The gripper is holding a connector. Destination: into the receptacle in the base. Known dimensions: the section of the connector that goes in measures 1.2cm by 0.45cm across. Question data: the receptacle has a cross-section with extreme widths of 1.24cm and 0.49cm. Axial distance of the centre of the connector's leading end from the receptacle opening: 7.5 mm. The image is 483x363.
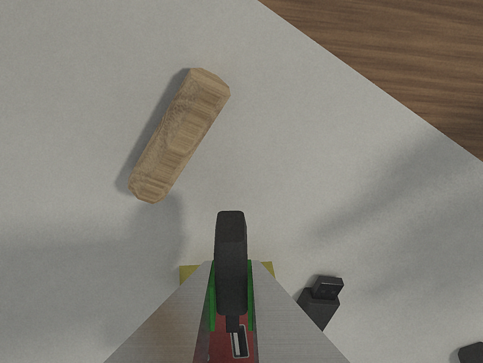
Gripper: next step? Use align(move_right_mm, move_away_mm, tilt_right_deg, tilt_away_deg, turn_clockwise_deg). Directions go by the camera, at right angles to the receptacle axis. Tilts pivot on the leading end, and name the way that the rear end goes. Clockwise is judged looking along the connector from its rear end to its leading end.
align(3.0, -3.5, 5, -5, -7)
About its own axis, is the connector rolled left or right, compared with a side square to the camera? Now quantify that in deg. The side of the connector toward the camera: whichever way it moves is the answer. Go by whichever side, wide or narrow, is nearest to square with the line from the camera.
1.7° left
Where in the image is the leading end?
[232, 319]
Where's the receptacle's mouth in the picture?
[239, 340]
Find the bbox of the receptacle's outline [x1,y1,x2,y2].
[230, 325, 248, 357]
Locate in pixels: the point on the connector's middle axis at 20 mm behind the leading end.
[231, 278]
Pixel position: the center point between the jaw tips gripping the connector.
[232, 279]
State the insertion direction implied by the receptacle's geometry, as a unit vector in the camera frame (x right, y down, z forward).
[-0.06, 0.77, 0.64]
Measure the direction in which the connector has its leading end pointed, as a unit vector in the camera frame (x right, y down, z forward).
[0.01, 0.82, 0.57]
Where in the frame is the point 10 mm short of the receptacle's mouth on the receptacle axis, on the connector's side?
[241, 324]
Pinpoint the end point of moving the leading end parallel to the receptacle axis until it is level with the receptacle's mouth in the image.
[231, 331]
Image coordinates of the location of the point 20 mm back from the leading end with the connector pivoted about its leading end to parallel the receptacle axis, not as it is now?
[236, 282]
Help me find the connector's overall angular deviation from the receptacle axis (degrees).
6.5
